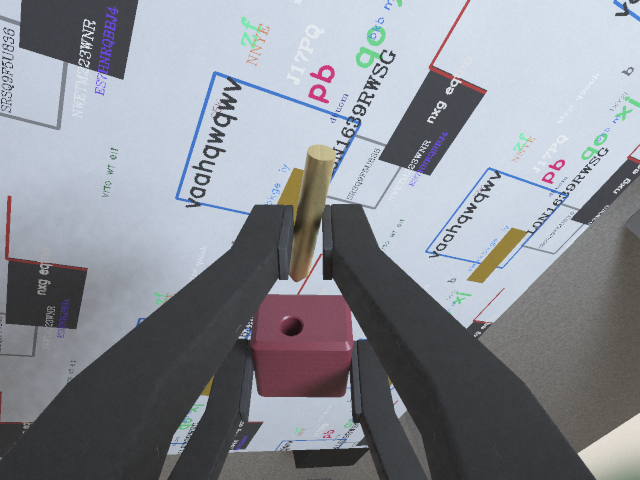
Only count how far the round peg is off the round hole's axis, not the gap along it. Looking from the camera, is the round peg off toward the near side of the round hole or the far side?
Far side
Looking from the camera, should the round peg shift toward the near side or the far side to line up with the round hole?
Near side
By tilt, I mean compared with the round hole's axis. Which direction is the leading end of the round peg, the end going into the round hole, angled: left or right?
left
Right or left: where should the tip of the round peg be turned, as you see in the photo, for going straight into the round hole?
right
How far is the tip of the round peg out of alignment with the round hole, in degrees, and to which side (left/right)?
8 degrees, left
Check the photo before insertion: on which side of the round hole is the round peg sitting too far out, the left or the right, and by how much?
The right, 2 mm
